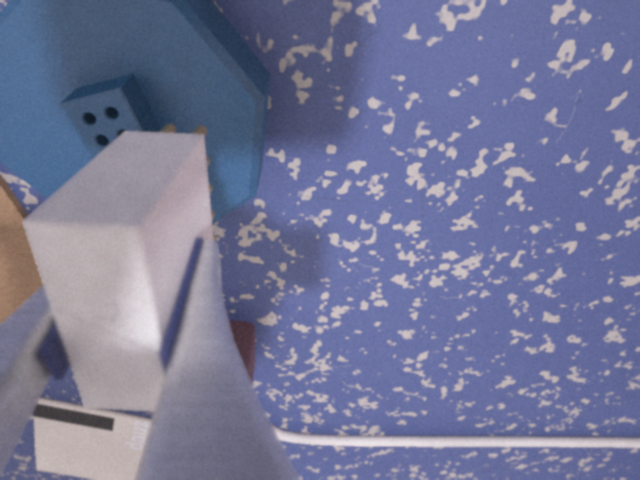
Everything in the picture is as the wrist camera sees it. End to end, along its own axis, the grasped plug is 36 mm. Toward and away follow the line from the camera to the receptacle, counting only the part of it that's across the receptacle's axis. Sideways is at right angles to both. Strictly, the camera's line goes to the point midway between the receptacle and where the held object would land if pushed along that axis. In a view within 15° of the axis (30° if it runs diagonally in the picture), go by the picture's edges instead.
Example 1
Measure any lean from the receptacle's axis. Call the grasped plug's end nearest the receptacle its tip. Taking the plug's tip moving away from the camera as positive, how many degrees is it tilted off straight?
5°

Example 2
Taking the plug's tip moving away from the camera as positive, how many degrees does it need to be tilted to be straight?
-5°

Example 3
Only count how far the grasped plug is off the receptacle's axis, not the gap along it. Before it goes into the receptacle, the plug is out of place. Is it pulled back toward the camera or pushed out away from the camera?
Pulled back

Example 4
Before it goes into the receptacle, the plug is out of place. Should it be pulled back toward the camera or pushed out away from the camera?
Pushed out

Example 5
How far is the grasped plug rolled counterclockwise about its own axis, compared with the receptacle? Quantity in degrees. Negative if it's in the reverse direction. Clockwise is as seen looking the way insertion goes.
-16

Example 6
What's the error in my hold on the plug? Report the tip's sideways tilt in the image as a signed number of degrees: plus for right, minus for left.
5°

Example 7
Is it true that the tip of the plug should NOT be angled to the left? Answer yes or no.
no

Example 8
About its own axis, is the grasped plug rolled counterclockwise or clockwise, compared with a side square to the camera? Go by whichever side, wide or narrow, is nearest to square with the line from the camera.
Counterclockwise

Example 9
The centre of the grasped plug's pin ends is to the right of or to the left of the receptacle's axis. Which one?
Right
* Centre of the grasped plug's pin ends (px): (192, 187)
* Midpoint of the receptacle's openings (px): (124, 159)
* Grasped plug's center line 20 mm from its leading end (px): (155, 249)
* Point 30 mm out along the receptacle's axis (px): (65, 246)
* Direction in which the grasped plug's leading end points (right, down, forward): [0.03, -0.53, 0.85]
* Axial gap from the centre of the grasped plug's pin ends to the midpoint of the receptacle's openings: 21 mm
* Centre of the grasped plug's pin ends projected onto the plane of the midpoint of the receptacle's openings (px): (214, 133)
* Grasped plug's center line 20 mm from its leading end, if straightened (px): (160, 263)
